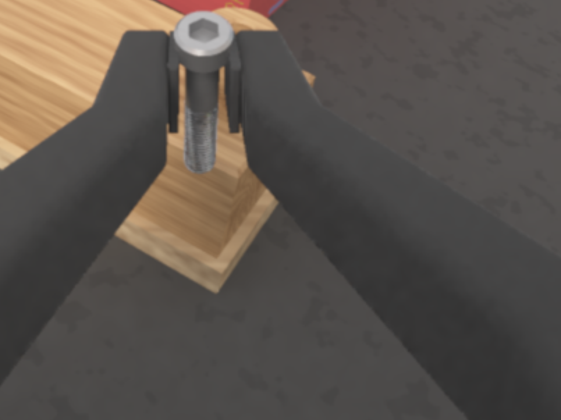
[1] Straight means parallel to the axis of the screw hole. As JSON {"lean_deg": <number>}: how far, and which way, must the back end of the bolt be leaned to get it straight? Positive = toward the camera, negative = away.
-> {"lean_deg": -12.5}
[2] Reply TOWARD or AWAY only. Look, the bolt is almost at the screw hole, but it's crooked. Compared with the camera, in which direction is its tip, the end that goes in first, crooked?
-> AWAY
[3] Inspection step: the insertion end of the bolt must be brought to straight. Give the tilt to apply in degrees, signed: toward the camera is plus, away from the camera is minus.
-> 12.5°
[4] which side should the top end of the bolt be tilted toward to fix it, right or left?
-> right
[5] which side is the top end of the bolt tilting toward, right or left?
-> left
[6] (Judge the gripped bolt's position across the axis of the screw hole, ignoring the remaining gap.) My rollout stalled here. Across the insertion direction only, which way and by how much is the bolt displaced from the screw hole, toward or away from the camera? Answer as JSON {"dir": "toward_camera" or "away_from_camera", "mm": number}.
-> {"dir": "toward_camera", "mm": 37.1}
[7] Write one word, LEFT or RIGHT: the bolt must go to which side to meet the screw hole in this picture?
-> RIGHT
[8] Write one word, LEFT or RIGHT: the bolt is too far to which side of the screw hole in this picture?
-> LEFT
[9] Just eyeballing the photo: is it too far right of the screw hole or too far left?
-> It's too far left.
